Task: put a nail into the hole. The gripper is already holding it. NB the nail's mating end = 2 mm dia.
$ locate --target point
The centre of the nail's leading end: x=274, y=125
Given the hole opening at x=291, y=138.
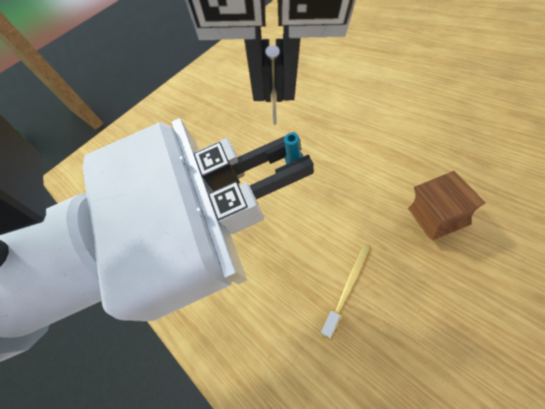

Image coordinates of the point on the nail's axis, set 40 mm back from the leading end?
x=273, y=70
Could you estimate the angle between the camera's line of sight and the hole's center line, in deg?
37°
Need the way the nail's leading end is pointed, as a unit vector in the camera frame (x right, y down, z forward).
[0.00, 0.20, 0.98]
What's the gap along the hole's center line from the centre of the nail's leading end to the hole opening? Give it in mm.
11 mm
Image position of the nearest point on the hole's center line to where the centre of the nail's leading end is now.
x=289, y=124
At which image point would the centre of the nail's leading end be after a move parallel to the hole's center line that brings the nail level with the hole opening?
x=277, y=139
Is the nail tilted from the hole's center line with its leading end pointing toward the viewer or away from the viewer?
away
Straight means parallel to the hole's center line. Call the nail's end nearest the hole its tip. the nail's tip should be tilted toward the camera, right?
yes
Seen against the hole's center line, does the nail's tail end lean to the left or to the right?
right
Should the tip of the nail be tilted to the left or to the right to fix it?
The tip should be tilted to the right.
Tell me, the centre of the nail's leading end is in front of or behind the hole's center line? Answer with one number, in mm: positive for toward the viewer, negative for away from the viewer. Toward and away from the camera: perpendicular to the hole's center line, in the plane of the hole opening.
-1
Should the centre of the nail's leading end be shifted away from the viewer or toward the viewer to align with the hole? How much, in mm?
toward, 1 mm
